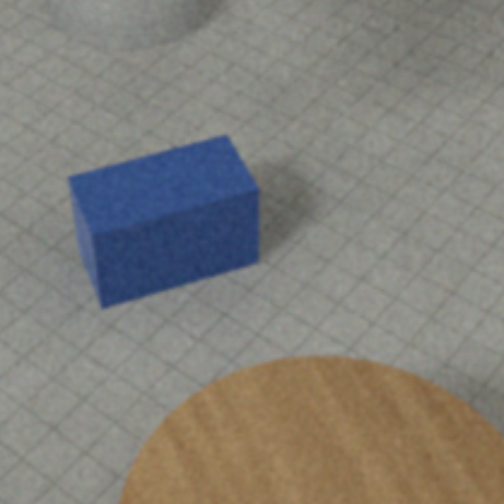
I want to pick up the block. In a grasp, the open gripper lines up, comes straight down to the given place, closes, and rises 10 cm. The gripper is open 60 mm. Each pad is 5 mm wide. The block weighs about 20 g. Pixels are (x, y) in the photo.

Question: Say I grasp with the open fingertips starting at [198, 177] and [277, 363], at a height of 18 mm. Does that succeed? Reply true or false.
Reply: false
